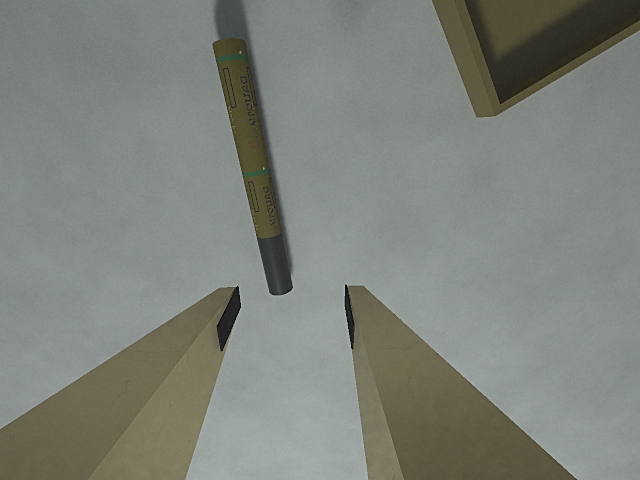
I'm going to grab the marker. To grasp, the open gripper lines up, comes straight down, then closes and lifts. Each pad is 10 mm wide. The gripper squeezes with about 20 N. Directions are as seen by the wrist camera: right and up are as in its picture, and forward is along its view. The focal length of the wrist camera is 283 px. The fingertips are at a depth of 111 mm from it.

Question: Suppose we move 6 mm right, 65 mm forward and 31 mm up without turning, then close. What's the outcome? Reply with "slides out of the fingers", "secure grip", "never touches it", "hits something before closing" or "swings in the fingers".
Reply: hits something before closing

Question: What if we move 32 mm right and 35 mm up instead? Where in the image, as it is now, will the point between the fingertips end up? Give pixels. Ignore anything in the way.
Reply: (374, 207)

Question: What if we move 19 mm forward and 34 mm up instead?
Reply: (296, 214)
